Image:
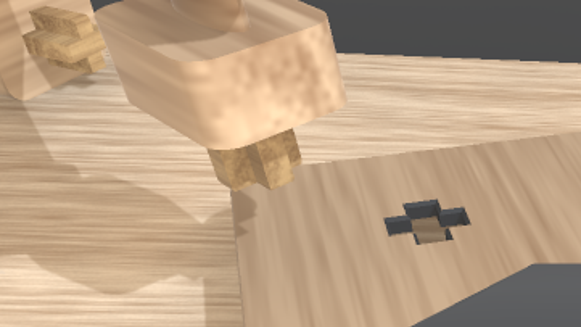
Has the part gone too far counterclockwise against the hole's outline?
Yes
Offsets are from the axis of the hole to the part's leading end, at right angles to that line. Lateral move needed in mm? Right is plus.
30.4 mm
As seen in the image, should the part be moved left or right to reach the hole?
Right
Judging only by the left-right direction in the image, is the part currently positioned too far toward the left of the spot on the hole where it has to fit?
Yes
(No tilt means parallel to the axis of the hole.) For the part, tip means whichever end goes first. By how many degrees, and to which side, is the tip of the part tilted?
3° to the right
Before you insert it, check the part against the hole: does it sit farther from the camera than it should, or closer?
Closer
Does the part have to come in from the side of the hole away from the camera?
No
